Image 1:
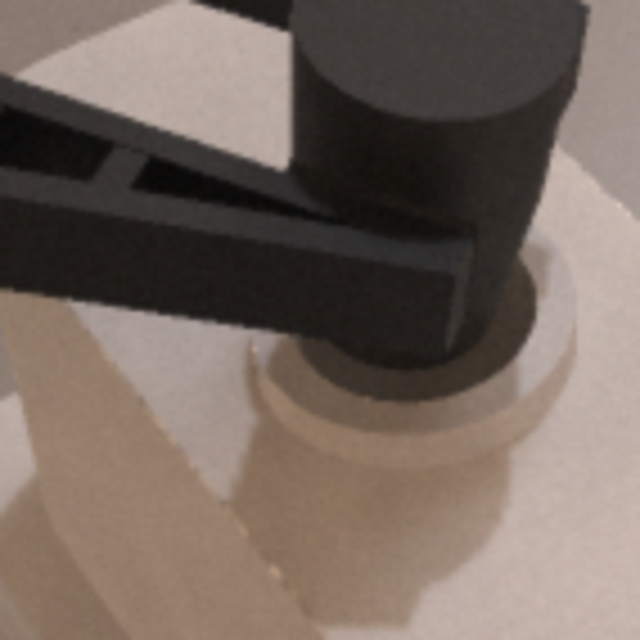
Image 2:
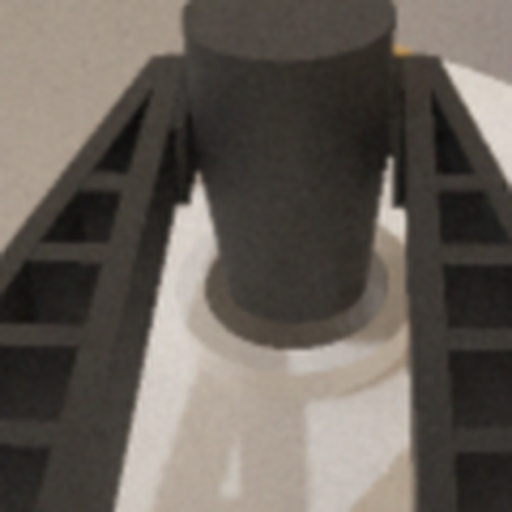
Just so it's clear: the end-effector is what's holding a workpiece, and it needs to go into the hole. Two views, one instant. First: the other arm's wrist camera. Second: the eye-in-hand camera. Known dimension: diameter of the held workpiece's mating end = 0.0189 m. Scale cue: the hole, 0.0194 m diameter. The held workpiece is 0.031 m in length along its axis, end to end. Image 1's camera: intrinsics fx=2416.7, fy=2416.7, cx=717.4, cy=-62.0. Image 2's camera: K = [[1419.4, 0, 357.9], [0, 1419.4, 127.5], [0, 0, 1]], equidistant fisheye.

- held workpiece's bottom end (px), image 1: (402, 295)
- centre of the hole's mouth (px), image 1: (414, 306)
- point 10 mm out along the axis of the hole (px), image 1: (407, 217)
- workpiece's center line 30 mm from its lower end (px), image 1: (436, 22)
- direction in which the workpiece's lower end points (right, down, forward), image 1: [-0.16, 0.74, 0.66]
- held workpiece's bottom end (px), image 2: (297, 280)
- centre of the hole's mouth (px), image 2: (296, 282)
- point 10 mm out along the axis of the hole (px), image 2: (292, 211)
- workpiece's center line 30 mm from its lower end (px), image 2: (288, 18)
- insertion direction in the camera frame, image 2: [0.01, 0.79, 0.62]
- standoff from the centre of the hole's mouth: 0.1 cm
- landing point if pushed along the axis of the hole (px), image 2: (297, 288)
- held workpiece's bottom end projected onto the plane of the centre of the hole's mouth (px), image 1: (403, 305)
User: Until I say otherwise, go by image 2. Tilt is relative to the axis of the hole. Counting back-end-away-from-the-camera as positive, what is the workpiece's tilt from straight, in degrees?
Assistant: 8 degrees
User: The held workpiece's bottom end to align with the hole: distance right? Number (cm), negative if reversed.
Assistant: 0.0
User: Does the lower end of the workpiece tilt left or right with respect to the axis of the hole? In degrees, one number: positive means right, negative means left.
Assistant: -1
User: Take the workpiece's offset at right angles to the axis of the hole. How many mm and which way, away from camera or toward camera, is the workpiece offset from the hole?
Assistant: 1 mm toward the camera.
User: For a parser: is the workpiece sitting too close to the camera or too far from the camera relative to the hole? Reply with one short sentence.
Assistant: It is too close to the camera.
